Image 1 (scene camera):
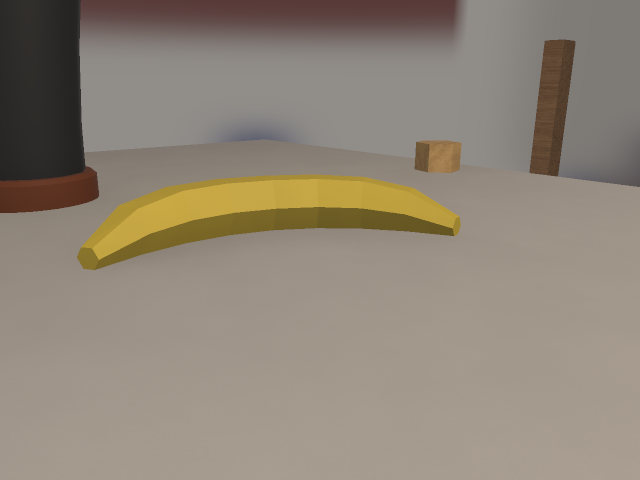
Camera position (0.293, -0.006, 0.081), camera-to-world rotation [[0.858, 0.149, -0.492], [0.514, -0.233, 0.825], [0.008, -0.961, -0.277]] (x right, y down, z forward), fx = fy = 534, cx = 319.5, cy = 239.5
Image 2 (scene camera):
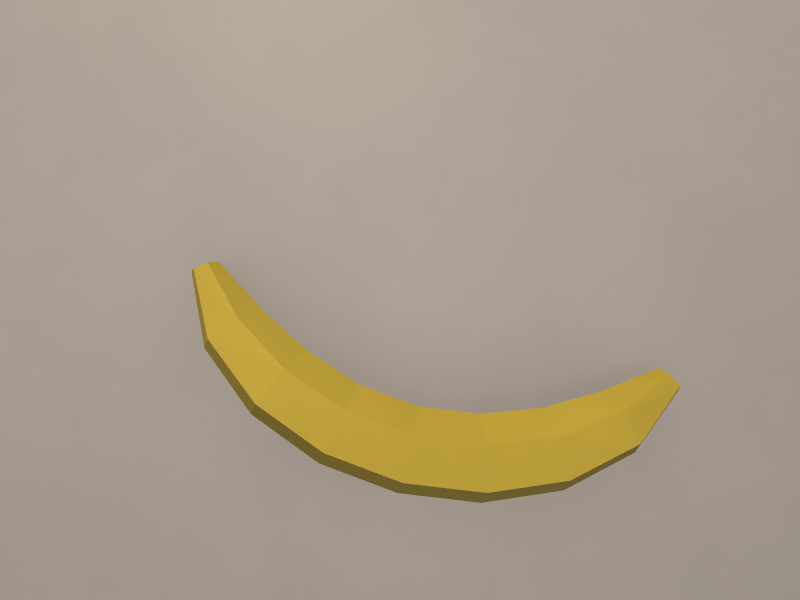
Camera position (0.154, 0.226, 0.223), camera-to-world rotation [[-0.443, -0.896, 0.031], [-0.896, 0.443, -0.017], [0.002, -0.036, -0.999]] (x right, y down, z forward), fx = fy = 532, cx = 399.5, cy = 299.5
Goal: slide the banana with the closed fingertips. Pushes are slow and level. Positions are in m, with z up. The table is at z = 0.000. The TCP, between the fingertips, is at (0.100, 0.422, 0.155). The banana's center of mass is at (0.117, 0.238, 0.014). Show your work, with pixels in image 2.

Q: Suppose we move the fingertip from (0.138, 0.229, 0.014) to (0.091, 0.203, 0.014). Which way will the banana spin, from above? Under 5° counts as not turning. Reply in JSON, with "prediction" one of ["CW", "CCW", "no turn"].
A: Center of mass: (415, 418)
Path: (410, 359) to (526, 437)
Looking along the push, its line passes 0.018 m left of the center of mass.
Pushing on the left turns it clockwise.
Answer: {"prediction": "CW"}
